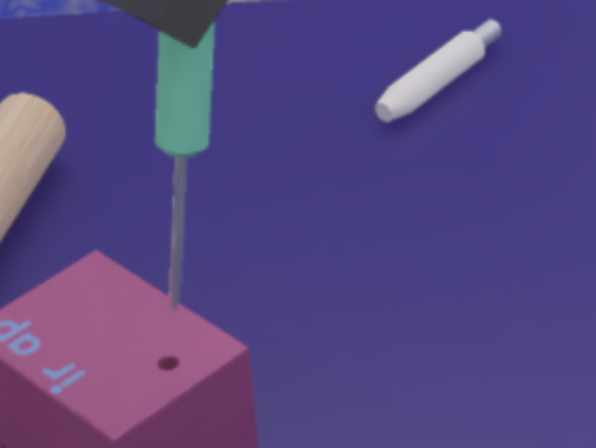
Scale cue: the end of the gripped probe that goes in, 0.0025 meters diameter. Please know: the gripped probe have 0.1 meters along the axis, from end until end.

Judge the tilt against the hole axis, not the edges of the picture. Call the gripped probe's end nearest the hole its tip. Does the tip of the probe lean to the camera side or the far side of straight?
It leans to the camera side, by 10°.

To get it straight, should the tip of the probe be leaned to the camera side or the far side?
Lean it 10° to the far side.

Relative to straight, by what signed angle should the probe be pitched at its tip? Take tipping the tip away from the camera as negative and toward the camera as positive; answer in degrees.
-10°

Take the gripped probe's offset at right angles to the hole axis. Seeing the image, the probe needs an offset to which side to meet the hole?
The left

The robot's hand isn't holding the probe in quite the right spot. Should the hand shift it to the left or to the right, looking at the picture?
It should shift it to the left.

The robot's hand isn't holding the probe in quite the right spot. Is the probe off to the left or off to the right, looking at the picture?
It's off to the right.

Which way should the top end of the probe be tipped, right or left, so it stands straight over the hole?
It should be tipped left.

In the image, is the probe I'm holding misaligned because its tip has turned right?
No
